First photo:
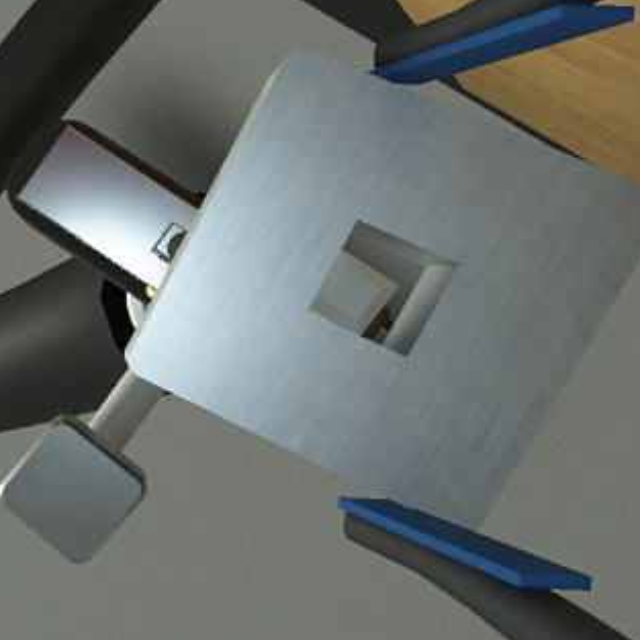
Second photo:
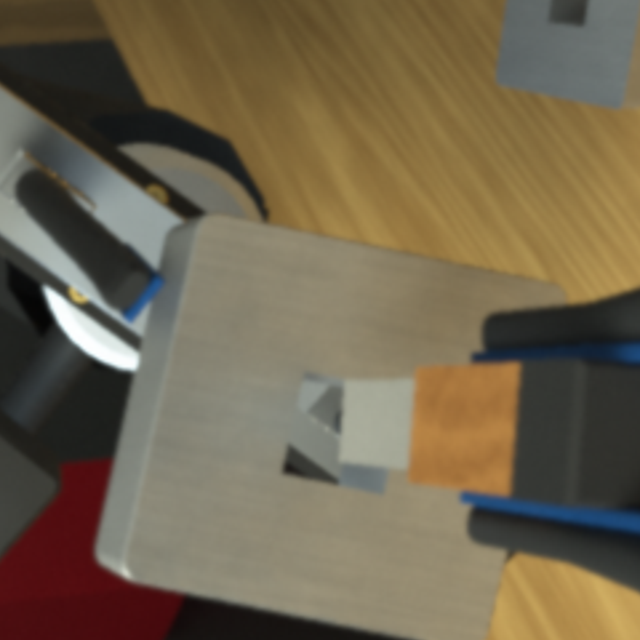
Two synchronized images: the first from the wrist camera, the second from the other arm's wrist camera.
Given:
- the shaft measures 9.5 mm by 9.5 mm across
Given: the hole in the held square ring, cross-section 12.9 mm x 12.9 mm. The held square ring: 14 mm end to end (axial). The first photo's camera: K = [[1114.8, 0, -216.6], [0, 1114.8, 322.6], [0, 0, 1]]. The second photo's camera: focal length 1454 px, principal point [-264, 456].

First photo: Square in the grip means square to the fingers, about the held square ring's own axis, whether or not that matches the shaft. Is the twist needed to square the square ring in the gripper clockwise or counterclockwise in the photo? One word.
counterclockwise

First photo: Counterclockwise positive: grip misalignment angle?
-24°

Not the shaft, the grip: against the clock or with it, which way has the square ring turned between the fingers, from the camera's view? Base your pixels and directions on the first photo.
with

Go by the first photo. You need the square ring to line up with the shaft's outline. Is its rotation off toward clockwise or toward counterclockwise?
It's off toward counterclockwise.

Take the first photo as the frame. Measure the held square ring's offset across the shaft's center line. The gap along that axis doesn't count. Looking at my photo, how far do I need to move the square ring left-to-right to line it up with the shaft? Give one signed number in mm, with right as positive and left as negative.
+1 mm

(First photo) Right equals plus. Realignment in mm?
1 mm

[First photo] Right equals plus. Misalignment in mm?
-1 mm

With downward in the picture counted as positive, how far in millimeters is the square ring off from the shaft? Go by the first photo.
-1 mm

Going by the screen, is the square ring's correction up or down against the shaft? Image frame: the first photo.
The correction is down on the screen.

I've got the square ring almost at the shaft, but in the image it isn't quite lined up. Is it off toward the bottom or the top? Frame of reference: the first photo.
top
